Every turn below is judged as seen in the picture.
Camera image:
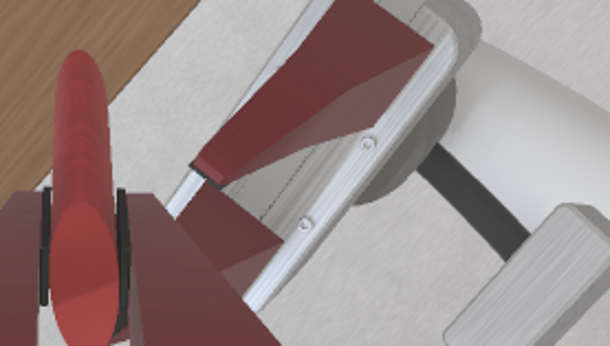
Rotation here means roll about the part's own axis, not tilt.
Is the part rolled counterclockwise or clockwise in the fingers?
counterclockwise
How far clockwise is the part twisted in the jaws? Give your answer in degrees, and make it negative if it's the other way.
-4
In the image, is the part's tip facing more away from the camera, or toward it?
away
